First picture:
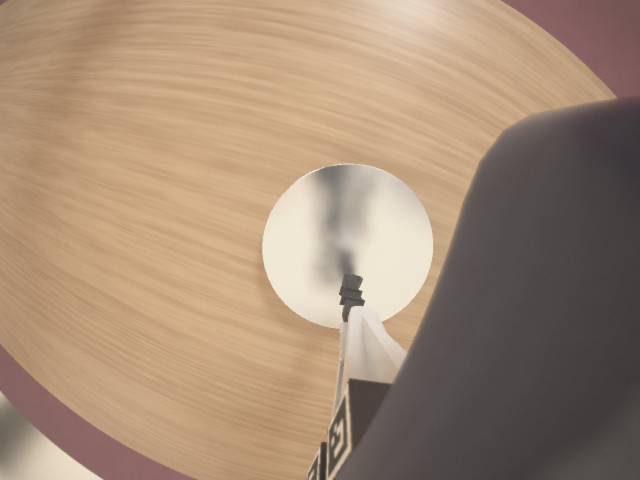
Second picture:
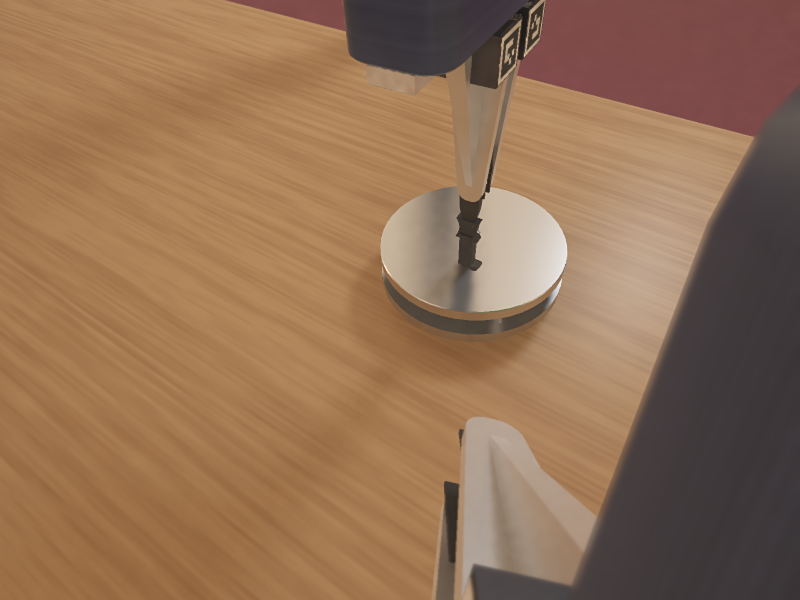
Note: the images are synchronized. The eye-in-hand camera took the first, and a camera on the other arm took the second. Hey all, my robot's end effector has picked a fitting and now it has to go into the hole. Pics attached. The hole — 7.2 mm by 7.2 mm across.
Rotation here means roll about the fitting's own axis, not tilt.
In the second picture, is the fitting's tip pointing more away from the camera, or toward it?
Away
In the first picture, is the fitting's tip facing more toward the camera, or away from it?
Away
